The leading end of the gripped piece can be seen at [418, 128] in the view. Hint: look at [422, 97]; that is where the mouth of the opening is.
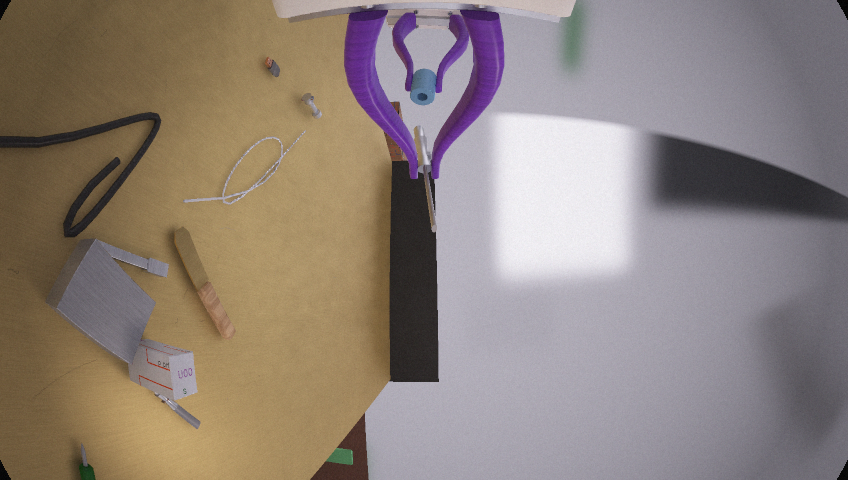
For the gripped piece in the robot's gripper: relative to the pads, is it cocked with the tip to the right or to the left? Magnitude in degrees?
left, 7°

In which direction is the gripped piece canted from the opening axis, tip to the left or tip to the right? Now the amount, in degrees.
left, 12°

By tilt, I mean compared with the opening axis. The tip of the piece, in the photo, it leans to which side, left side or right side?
left

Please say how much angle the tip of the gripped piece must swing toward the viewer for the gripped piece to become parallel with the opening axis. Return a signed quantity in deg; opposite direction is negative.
4
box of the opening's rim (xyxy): [416, 93, 427, 100]
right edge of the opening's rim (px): [427, 97]
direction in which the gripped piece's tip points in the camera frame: [-0.12, -0.92, 0.38]
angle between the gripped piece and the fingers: 87°
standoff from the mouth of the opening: 30.7 mm
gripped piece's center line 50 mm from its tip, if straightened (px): [410, 192]
